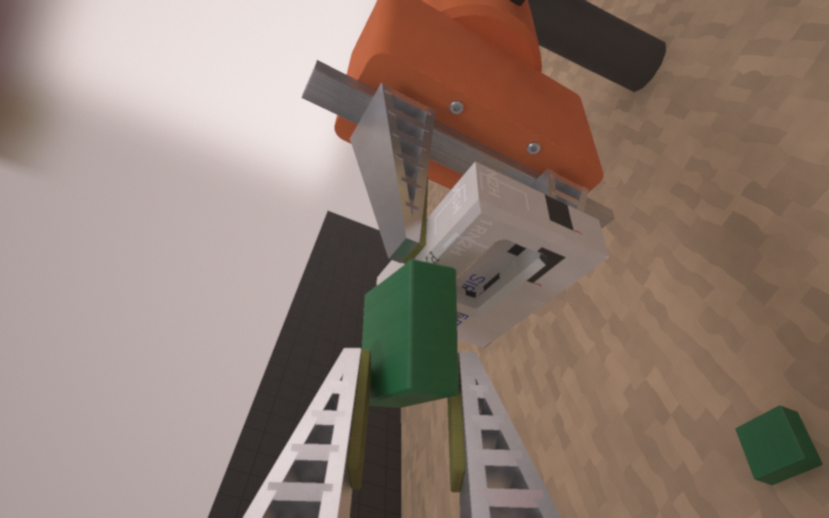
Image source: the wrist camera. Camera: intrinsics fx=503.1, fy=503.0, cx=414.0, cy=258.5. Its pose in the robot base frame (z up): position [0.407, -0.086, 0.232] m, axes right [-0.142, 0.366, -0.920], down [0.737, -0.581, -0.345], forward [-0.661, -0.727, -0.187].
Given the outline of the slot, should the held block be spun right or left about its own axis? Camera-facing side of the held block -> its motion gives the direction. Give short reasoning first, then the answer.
Across its leading end, its midline runs from x=387, y=277 to x=426, y=284
Matched to the slot, that would run from x=387, y=277 to x=426, y=285
So it's rolled about 2° left
Answer: right
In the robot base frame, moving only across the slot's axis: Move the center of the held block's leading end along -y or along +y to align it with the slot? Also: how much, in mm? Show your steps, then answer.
Move right ≈ 22.4 mm, along [-0.12, 0.43, -0.89]
Move farther from the camera ≈ 10.5 mm, along [-0.06, -0.90, -0.43]
y: 22.4 × 0.43 + 10.5 × -0.9 = 0.2 mm
Answer: 0.2 mm +y
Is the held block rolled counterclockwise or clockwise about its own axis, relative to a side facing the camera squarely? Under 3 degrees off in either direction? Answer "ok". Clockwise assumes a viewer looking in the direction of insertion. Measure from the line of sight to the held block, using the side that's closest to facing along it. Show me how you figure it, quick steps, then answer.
Across its leading end, its midline runs from x=387, y=277 to x=426, y=284
Square to the camera, that would run from x=385, y=280 to x=429, y=281
So it's rolled about 25° clockwise
Answer: clockwise
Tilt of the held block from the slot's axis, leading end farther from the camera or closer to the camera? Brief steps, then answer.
If it were straight, the held block would be seen about 54° from end-on
It's seen about 70° from end-on
Its tail end leans 70 - 54 = 16° farther from the camera, so its leading end points closer to the camera
Answer: closer
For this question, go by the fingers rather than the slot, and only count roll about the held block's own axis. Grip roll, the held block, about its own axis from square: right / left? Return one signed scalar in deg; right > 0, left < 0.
26
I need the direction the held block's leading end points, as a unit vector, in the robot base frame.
[-0.94, 0.26, 0.23]
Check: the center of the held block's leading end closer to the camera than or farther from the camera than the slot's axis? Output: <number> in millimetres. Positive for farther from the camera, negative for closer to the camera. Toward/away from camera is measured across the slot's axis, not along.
-10.5
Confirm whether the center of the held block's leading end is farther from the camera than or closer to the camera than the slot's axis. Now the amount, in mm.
10.5 mm closer
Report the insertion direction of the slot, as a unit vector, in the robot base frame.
[-0.99, 0.00, 0.13]
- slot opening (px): x=488, y=281
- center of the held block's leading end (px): x=407, y=281
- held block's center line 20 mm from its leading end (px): x=405, y=355
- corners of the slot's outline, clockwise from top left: x=438, y=301, x=501, y=242, x=543, y=260, x=477, y=314
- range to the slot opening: 14.7 cm
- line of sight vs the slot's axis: 54 degrees
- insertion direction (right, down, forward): [0.02, -0.78, 0.63]
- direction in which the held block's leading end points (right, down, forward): [0.01, -0.92, 0.38]
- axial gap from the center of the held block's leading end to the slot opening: 6.7 mm
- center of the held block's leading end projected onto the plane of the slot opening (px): x=408, y=261
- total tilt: 16 degrees
